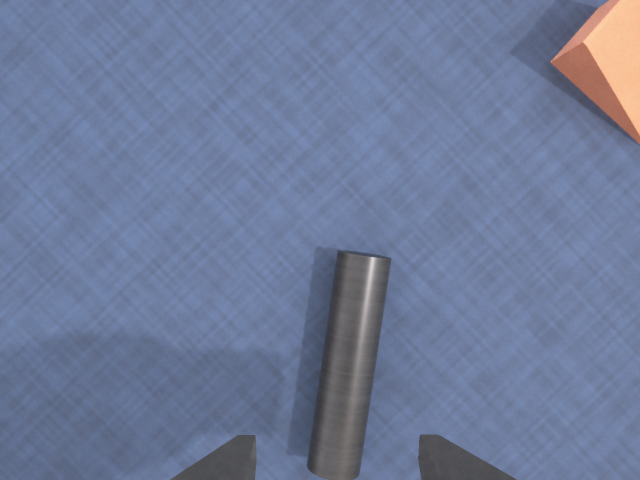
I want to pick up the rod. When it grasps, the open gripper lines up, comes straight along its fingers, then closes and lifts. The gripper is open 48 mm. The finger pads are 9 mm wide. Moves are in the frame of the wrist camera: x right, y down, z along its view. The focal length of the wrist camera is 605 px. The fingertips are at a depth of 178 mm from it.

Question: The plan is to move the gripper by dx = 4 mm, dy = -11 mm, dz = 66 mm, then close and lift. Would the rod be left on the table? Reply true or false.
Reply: false
